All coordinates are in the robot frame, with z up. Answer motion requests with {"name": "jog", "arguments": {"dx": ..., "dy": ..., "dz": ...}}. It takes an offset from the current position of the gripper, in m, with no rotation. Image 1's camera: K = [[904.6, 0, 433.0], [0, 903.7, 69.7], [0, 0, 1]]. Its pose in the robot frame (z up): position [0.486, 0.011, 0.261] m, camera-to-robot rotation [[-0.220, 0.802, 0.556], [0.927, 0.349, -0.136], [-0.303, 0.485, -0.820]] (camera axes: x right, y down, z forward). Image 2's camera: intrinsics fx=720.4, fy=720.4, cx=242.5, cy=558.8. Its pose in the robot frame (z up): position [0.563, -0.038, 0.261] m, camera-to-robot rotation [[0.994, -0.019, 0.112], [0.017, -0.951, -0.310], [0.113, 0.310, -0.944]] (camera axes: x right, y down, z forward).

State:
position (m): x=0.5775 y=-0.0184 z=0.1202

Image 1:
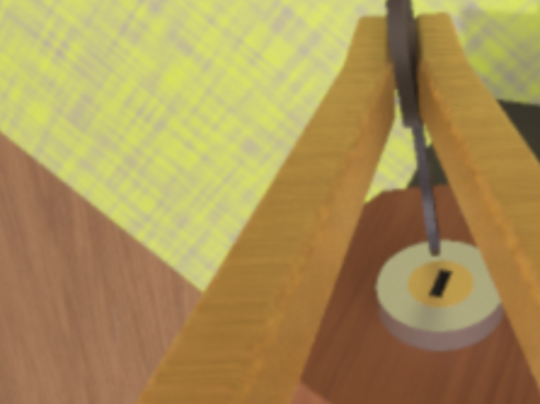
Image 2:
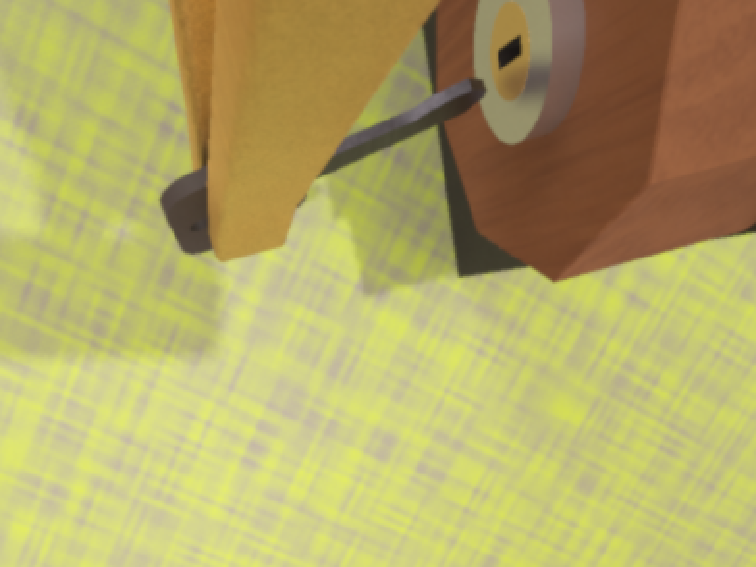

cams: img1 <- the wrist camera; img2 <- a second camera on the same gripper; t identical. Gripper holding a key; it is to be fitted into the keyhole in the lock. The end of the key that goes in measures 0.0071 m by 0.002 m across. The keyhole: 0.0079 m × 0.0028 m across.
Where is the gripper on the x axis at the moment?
0.5775
